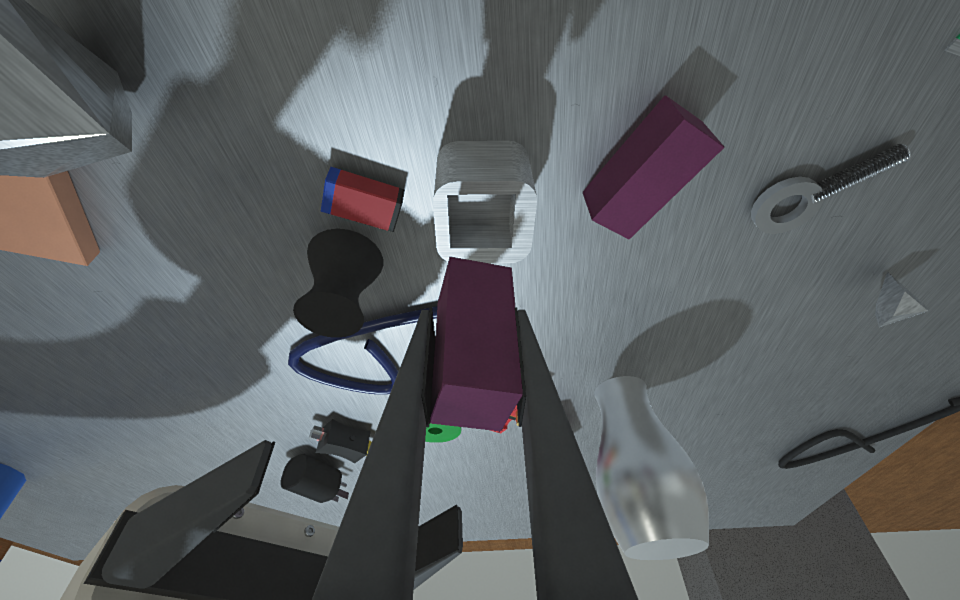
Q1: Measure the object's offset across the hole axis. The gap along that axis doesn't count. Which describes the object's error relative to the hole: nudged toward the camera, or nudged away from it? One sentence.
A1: It's nudged away from the camera.
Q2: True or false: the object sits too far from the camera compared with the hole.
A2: True
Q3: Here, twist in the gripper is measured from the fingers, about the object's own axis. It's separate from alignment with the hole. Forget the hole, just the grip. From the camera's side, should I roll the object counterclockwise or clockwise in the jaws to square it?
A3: counterclockwise
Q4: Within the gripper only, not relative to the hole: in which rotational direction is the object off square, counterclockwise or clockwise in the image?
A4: Clockwise
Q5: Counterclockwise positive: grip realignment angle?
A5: +14°
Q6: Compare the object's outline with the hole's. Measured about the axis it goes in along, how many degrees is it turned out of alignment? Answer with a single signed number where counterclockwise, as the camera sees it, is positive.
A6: -14 degrees
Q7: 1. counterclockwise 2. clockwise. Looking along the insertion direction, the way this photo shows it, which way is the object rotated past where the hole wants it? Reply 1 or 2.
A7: 2
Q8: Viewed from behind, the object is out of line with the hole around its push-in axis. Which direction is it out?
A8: Clockwise
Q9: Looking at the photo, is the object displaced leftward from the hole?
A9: Yes
